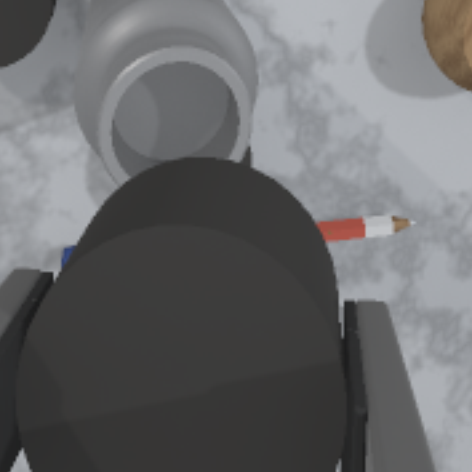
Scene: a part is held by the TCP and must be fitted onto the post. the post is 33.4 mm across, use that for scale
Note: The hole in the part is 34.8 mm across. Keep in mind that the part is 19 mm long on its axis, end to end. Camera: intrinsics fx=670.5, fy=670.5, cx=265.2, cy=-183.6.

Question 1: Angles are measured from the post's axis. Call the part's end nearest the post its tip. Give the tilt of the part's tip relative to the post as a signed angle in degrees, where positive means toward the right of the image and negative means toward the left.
+15°

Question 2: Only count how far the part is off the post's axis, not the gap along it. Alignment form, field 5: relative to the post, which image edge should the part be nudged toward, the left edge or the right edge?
Right edge

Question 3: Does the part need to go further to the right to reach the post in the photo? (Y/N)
Y

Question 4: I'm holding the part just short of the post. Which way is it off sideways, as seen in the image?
Left.

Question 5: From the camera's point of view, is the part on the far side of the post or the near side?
The far side

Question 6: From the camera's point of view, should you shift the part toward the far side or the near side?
The near side

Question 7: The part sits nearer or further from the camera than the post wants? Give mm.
Further, 4.4 mm.

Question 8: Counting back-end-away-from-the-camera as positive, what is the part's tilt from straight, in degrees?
-5 degrees

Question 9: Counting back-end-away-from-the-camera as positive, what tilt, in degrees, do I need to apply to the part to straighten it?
5 degrees
